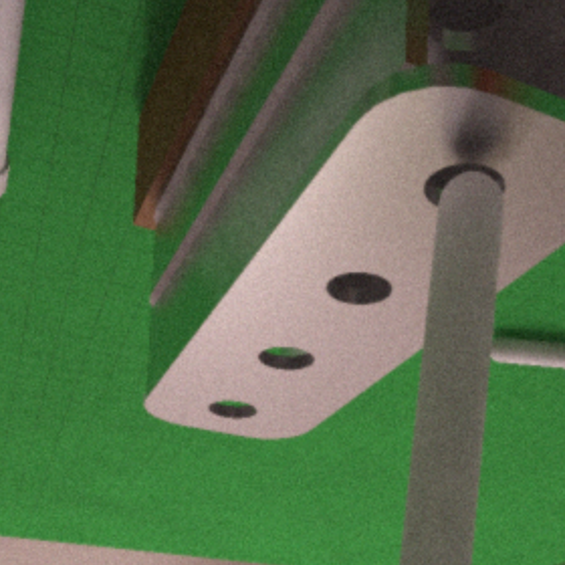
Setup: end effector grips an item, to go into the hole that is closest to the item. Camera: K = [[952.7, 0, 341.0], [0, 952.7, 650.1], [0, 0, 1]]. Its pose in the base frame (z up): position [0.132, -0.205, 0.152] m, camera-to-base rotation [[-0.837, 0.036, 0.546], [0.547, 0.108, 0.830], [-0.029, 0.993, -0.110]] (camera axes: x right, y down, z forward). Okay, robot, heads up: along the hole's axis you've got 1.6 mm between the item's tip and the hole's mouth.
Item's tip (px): (473, 180)
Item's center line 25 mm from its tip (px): (456, 354)
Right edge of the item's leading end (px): (488, 180)
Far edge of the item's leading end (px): (473, 190)
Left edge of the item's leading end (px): (459, 179)
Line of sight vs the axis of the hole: 57.8 degrees
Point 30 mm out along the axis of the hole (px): (460, 402)
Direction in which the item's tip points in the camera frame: [0.12, -0.97, 0.20]
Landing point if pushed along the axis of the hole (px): (474, 168)
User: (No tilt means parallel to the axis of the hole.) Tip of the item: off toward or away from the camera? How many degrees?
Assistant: Away, 6.1°
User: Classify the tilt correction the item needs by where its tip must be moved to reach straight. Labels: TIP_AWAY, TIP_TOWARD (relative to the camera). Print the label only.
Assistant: TIP_TOWARD
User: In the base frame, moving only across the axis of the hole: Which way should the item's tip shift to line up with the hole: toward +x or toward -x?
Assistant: +x
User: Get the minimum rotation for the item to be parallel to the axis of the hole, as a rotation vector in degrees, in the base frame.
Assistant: [-7, -1, 0]
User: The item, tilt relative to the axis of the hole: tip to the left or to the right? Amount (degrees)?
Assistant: Right, 4.3 degrees
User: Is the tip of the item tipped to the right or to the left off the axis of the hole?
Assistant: Right
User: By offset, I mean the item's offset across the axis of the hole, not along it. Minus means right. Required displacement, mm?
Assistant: 1.3 mm
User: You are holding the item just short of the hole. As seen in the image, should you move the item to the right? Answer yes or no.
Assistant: No
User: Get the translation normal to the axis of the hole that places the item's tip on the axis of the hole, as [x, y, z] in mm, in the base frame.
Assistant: [3.0, 3.3, 0.0]
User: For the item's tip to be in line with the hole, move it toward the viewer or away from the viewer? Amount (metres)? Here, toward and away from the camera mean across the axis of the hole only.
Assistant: Away, 0.0043 m
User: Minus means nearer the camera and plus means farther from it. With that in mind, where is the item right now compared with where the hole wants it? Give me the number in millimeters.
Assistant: -4.3 mm
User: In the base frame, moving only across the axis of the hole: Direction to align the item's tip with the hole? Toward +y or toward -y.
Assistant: +y
